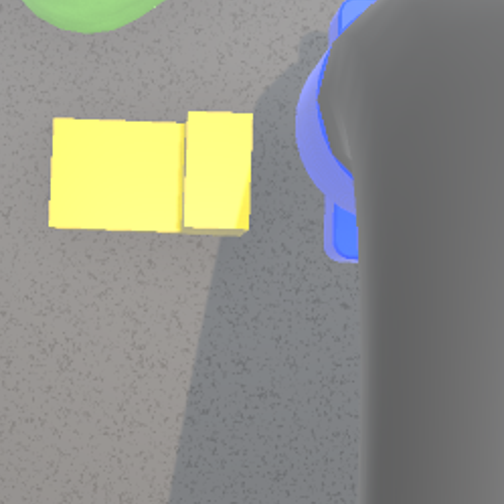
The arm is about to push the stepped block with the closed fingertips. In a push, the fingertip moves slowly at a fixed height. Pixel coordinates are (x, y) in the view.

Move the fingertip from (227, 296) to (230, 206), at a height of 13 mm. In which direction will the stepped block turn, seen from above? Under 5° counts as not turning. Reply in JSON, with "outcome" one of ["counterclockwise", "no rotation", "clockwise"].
{"outcome": "counterclockwise"}
